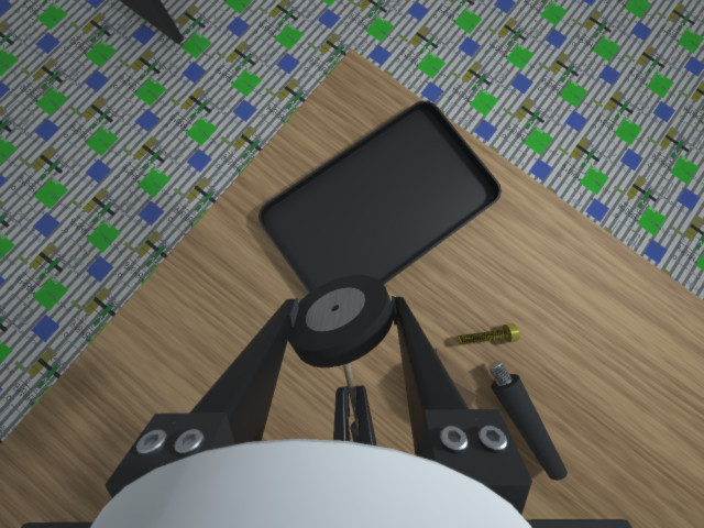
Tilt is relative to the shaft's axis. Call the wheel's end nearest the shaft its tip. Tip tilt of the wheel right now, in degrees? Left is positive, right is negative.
-12°
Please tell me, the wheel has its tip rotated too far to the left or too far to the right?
Too far to the right.
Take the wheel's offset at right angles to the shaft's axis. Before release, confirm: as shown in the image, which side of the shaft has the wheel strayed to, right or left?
Right
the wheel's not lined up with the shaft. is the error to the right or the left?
to the right
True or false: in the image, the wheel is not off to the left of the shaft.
True
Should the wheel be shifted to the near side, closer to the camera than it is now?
No
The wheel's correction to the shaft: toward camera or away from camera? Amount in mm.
Away from camera, 3.8 mm.
